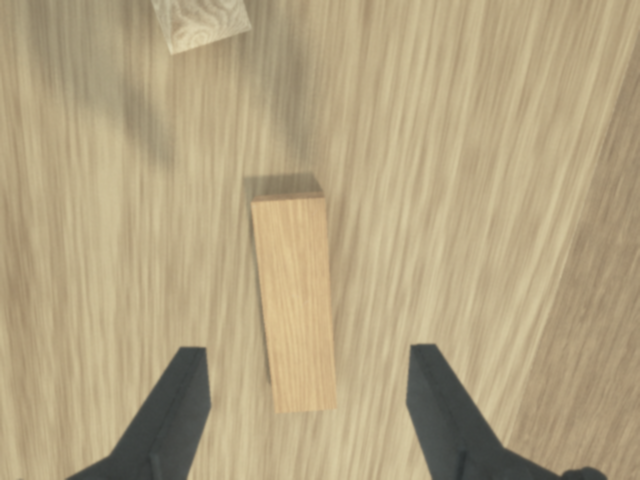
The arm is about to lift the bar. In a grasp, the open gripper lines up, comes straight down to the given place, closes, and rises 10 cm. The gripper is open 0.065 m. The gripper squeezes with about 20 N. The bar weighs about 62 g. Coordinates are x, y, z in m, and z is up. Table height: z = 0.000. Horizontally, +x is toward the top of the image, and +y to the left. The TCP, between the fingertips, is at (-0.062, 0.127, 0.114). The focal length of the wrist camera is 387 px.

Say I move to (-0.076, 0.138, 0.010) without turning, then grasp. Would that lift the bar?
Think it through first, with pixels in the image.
Open fingertips: (235, 287) and (345, 286)
Their height above the table: 0.010 m
Way in: clear.
The fingers overlap it by 0.009 m from their tips.
Width at the pads: 0.040 m
Once gripped, the pads press on it head-on.
Weight: about 62 g
Center of mass: (298, 307), 0.014 m horizontally from the middle of where it's gripped
The pads can hold that.
Answer: Yes.
